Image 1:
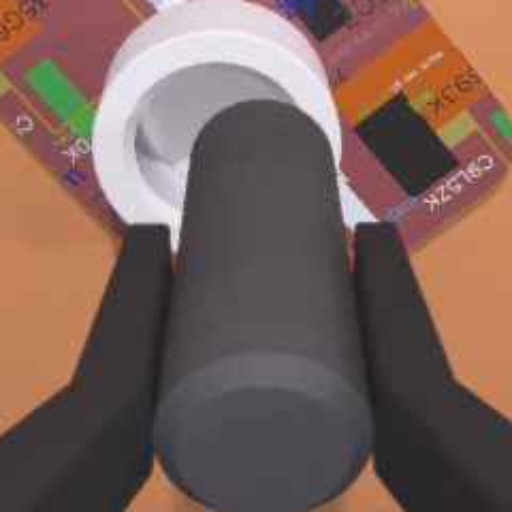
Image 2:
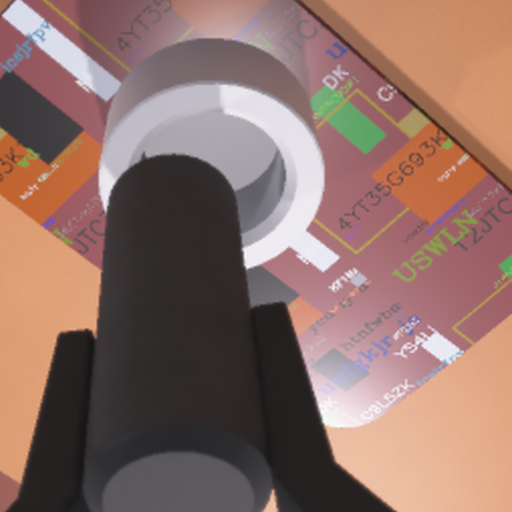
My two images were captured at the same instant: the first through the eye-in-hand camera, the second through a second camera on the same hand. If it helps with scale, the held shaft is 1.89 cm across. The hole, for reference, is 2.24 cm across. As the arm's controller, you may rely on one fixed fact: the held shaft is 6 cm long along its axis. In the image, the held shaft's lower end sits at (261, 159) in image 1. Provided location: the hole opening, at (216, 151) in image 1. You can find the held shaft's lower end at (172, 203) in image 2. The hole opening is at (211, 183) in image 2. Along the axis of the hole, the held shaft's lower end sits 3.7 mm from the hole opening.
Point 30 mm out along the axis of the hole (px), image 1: (216, 260)
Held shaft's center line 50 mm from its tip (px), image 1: (263, 389)
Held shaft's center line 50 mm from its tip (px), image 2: (177, 439)
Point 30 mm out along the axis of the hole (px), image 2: (214, 305)
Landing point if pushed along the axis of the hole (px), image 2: (172, 190)
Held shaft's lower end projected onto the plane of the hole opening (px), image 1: (260, 148)
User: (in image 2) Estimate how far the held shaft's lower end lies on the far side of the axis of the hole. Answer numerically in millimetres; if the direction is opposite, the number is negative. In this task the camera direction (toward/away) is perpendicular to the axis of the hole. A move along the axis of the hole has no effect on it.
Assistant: 1.3
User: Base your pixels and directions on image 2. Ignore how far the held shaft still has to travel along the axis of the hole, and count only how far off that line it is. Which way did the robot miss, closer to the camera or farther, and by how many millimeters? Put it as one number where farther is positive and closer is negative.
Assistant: +1.3 mm
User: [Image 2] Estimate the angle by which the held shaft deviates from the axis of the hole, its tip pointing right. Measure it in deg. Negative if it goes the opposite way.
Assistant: -2
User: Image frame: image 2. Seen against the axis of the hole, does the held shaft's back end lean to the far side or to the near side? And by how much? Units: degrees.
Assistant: Near side, 1°
